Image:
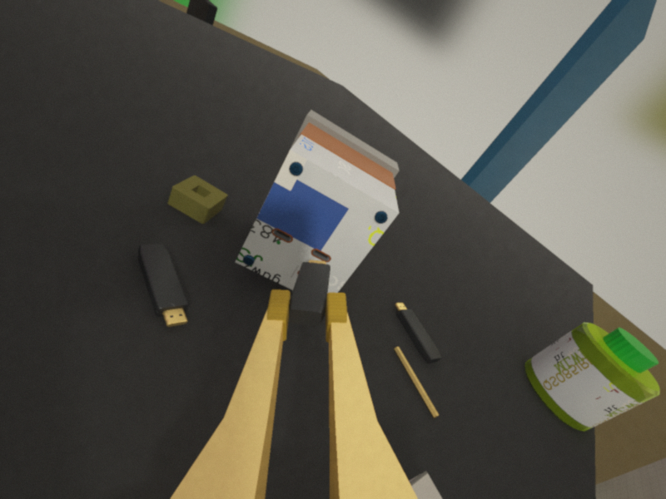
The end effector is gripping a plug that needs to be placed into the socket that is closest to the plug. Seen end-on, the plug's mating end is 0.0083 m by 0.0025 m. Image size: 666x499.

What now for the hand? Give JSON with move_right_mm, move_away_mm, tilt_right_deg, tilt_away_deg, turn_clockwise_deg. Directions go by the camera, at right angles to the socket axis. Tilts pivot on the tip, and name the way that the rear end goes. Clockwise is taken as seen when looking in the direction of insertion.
{"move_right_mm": 1.0, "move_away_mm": 0.0, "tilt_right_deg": 0, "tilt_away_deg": 11, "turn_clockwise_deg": 25}
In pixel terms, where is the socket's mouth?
[321, 255]
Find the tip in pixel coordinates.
[317, 262]
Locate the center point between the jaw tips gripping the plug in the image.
[308, 300]
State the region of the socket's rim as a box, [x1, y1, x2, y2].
[312, 250, 329, 260]
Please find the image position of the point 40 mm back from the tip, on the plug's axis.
[307, 309]
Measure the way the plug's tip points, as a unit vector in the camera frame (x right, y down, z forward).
[0.04, -0.36, 0.93]
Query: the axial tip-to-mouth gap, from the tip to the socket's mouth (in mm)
7 mm
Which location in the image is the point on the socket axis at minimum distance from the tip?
[319, 263]
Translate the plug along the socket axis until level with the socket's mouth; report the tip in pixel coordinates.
[319, 255]
